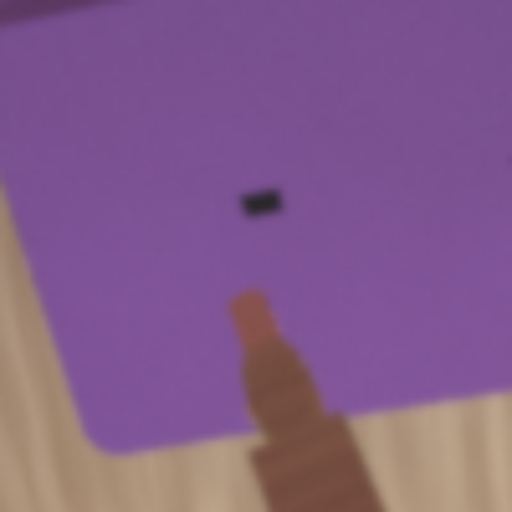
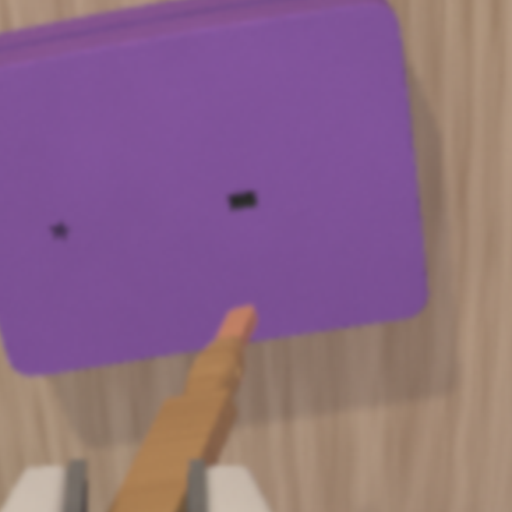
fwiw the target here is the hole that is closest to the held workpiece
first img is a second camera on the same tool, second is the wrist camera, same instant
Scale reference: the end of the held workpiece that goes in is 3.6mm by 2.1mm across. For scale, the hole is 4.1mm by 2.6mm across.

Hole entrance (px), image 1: (262, 203)
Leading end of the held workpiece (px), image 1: (245, 296)
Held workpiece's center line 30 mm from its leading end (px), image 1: (311, 471)
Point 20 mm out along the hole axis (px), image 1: (246, 289)
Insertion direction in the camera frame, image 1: [0.00, -0.61, 0.79]
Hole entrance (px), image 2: (242, 200)
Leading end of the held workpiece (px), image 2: (246, 309)
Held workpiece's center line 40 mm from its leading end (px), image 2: (172, 469)
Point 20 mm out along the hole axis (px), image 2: (249, 259)
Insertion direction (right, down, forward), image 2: [0.00, -0.61, 0.79]
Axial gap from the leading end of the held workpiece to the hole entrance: 28.2 mm
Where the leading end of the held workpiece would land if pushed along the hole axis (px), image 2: (237, 221)
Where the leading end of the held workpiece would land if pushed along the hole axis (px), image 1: (267, 173)
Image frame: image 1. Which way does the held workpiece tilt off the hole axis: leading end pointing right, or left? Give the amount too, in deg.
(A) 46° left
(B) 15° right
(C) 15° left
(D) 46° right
C
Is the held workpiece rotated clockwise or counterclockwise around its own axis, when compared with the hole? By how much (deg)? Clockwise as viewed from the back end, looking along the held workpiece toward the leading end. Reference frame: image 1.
Can't tell exactly from this view: probably between 2° clockwise and 37° counterclockwise. I'd look again from closer, or from another side.
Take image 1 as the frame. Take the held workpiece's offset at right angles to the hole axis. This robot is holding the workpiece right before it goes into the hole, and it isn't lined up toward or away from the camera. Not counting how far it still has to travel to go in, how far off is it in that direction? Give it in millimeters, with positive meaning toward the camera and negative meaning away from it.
+3.6 mm
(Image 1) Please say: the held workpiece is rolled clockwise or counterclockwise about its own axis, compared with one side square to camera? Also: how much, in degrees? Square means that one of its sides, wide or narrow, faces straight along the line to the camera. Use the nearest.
Can't tell exactly from this view: somewhere between 3° clockwise and 37° counterclockwise. I'd look again from closer, or from another side.
